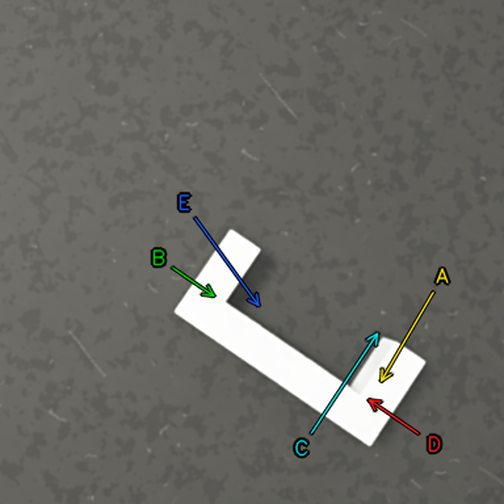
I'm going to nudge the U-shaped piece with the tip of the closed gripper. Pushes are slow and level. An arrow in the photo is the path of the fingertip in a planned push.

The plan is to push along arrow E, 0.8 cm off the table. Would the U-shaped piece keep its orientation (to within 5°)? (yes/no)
yes
